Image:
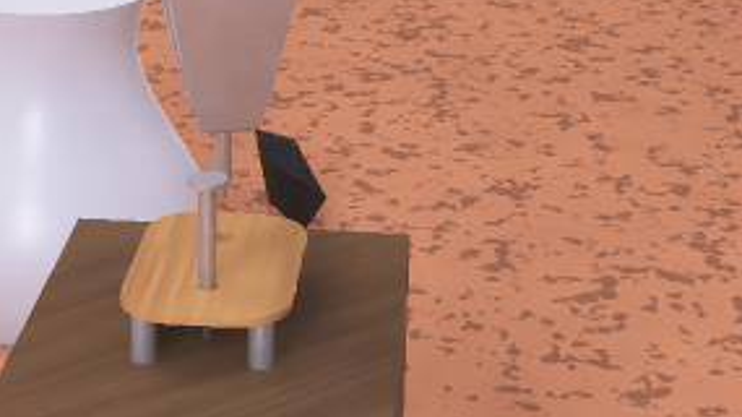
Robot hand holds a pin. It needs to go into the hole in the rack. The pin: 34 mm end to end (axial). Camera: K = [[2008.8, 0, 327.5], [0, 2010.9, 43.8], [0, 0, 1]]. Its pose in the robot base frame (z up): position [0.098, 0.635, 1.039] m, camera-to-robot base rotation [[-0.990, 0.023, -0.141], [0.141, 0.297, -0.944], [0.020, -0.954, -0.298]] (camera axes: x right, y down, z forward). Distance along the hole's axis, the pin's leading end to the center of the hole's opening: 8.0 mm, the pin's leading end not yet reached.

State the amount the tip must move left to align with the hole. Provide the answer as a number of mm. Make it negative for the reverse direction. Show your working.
Tip at (222, 201), hole at (223, 237)
Gap along the axis ≈ 8.0 mm
Pushed straight in, it lands at (222, 236)
Its miss has a component of 1.0 px left
Scale that way ≈ 4.8 px/mm
Offset = 1.0 / 4.8 = 0.2 mm
=> -0.2
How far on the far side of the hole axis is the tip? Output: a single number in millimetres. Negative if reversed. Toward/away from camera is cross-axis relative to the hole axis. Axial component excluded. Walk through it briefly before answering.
Tip at (222, 201), hole at (223, 237)
Gap along the axis ≈ 8.0 mm
Pushed straight in, it lands at (222, 236)
Its miss has a component of 0.2 px farther from the camera
Scale that way ≈ 1.87 px/mm
Offset = 0.2 / 1.87 = 0.1 mm
=> 0.1
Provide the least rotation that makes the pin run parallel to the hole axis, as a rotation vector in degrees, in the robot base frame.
[-1, 0, 0]
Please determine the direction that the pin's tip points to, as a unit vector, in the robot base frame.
[0.01, 0.02, -1.00]
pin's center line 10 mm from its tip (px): (222, 155)
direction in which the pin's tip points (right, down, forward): [-0.02, 0.96, 0.28]
